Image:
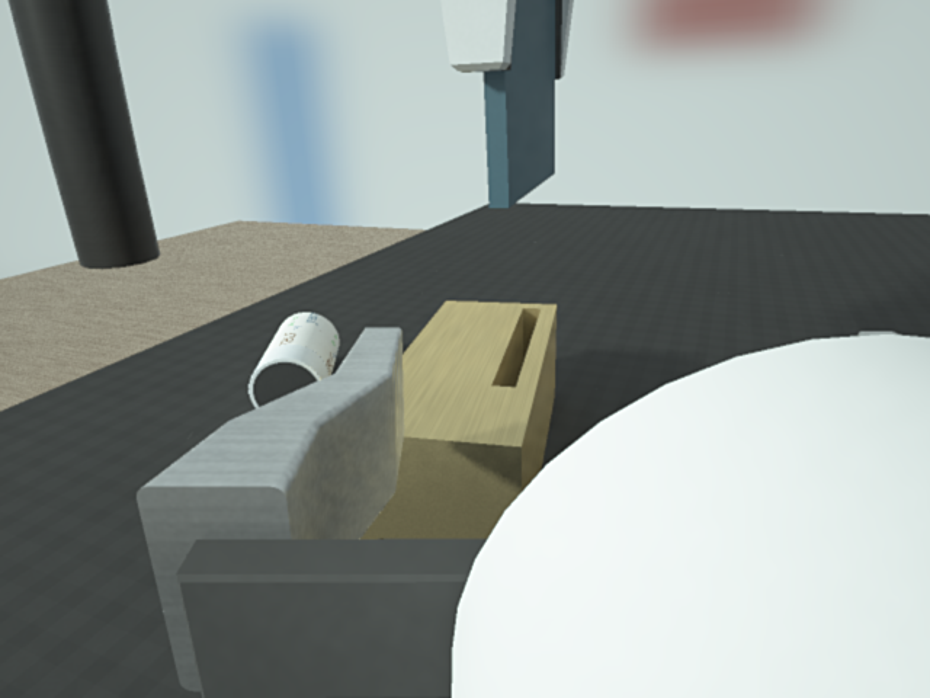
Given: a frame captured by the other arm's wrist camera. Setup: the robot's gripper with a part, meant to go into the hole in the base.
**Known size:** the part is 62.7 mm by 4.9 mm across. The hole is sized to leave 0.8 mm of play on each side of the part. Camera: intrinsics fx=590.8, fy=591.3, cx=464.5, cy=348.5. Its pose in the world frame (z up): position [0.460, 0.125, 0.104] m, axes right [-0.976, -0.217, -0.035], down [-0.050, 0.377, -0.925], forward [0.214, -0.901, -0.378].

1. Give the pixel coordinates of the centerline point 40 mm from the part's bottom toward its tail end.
(524, 28)
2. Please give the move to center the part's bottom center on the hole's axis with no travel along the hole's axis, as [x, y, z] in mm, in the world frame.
[1.7, 2.2, 0.0]
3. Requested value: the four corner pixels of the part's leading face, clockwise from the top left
(488, 208), (540, 174), (554, 174), (508, 208)
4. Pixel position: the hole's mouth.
(520, 341)
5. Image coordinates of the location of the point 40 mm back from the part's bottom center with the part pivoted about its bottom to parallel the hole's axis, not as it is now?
(527, 28)
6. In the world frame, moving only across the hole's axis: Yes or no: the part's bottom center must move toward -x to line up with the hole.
No
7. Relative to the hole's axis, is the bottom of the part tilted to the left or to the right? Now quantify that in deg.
Right, 1.3°
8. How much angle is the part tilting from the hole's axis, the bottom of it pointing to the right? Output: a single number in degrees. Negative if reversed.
1.3
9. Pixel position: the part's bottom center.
(527, 188)
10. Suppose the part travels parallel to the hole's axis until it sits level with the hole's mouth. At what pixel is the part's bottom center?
(526, 339)
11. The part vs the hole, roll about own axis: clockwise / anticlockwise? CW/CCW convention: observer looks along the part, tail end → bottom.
Clockwise
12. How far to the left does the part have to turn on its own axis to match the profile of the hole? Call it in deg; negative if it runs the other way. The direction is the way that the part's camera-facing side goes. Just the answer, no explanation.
-5.2
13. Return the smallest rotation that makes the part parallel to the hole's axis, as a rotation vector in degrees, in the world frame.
[1, -1, 0]
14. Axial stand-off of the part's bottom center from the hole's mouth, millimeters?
45.4 mm
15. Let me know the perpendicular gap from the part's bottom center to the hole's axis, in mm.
2.8 mm
